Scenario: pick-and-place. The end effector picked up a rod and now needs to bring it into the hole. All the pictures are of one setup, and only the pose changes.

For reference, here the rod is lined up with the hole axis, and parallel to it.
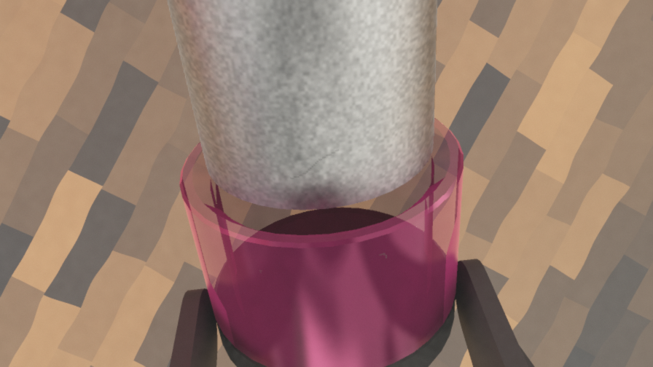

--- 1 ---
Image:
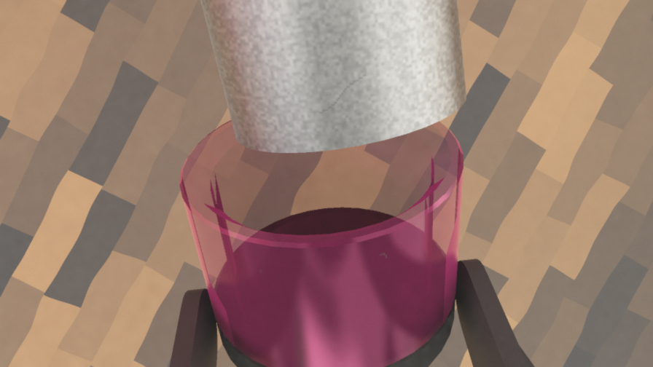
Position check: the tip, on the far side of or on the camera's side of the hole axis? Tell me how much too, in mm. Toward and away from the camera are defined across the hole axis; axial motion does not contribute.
1.0 mm to the far side

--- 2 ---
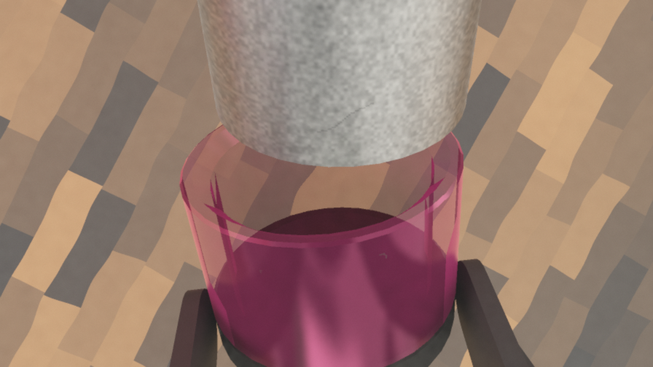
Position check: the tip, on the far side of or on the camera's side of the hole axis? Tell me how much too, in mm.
2.2 mm to the camera's side

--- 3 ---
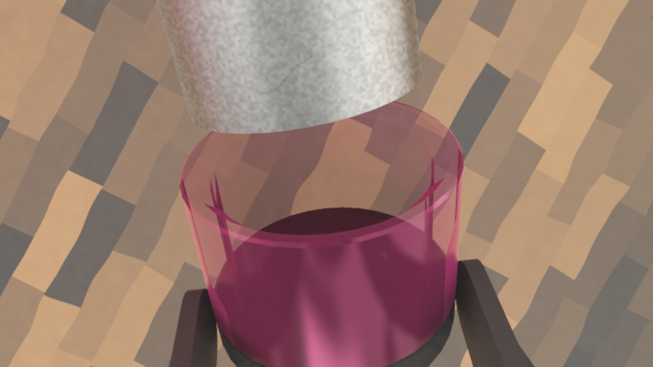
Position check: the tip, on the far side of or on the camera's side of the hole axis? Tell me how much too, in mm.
2.2 mm to the far side

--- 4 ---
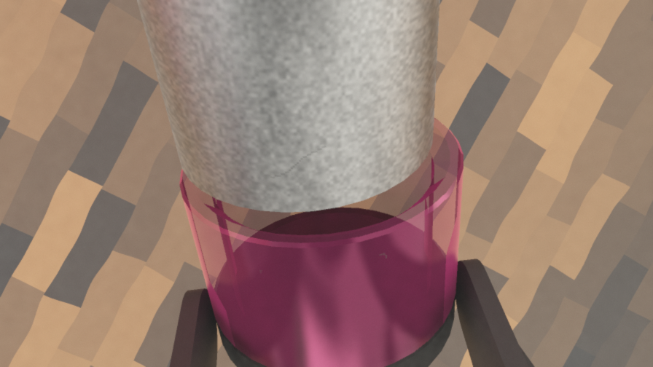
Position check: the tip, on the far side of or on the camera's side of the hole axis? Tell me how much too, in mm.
6.0 mm to the camera's side

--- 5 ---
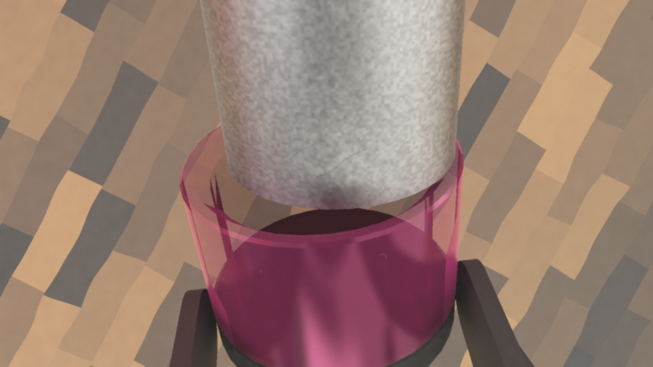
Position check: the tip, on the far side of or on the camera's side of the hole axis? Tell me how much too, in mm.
0.1 mm to the camera's side

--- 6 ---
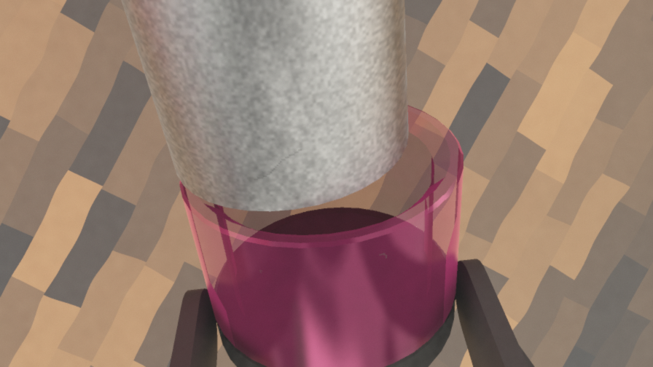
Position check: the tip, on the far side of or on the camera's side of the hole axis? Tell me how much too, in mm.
1.3 mm to the camera's side

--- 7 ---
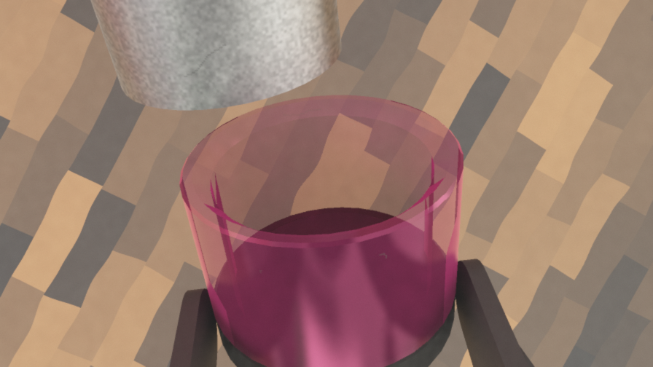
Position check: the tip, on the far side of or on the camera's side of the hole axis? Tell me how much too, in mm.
9.8 mm to the far side
